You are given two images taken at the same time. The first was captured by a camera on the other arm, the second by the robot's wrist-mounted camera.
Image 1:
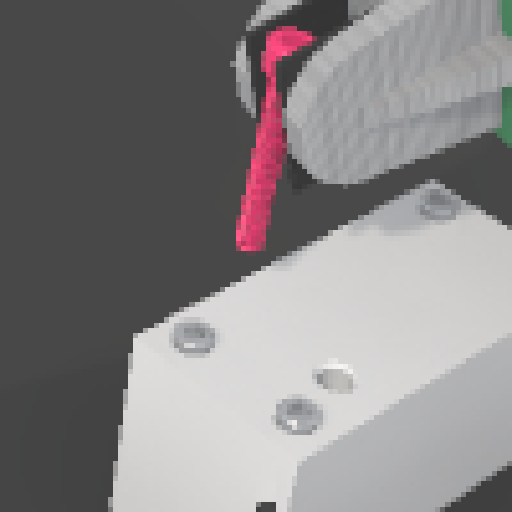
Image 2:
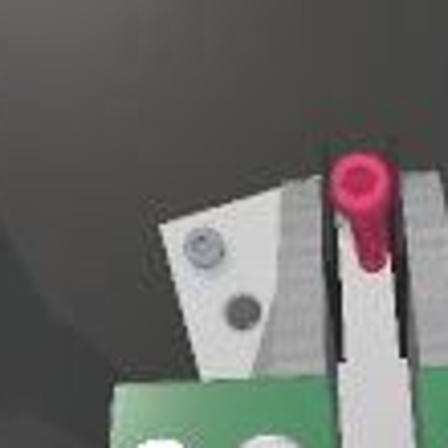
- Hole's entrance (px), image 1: (336,377)
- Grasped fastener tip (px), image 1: (248,243)
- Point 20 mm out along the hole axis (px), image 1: (366,254)
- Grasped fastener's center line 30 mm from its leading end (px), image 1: (292,47)
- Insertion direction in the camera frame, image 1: [-0.10, 0.69, 0.72]
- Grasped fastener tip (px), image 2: (372,258)
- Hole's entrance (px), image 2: (242,312)
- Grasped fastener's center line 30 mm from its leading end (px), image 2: (359,184)
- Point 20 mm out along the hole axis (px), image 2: (219,279)
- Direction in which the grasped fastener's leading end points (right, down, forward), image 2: [0.05, 0.34, 0.94]
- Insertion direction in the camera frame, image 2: [0.02, 0.35, 0.94]
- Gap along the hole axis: 9.8 mm
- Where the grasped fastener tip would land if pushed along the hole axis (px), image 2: (373,276)
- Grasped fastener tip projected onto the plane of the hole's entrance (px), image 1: (237,301)
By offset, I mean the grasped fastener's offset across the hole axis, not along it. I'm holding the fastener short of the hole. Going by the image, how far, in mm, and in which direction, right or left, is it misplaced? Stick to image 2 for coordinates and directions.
18.2 mm, right
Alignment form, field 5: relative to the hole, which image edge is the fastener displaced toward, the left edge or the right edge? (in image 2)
Right edge
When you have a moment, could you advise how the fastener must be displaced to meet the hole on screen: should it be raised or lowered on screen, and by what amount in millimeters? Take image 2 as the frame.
Lowered, 5.3 mm
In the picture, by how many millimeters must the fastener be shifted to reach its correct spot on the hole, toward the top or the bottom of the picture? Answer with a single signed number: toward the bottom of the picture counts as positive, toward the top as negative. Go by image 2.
+5.3 mm
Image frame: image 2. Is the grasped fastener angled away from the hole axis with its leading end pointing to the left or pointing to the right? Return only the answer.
Right
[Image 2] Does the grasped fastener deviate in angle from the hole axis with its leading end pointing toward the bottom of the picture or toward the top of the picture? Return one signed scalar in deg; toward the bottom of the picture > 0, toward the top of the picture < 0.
-0.2
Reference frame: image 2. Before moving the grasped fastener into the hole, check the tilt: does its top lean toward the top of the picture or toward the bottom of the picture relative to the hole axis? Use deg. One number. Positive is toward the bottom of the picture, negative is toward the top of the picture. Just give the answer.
0.2
